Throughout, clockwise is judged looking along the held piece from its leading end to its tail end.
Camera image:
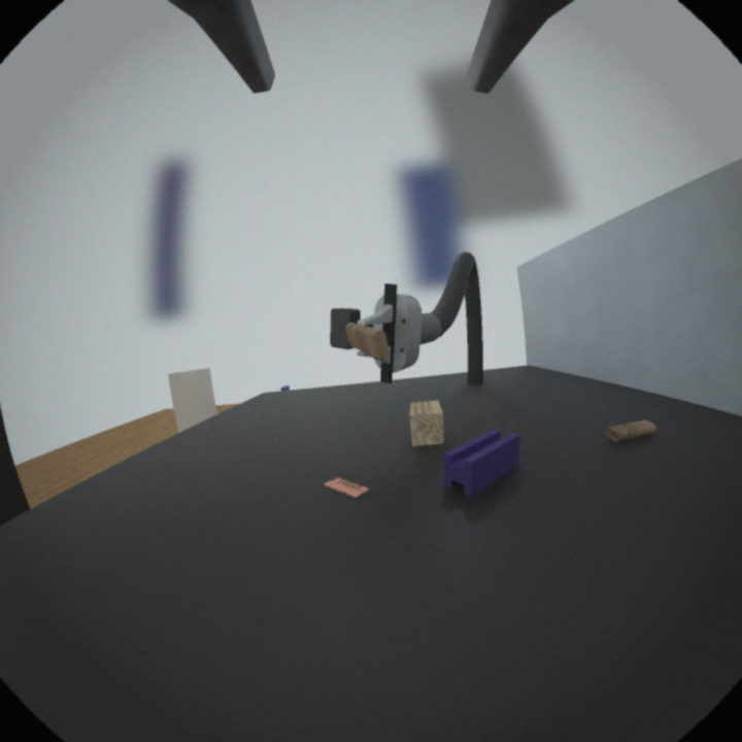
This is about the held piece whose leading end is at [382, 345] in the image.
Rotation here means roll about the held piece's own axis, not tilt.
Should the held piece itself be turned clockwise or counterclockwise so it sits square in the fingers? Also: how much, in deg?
17° clockwise
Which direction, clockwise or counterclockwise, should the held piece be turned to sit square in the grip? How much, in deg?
17° clockwise
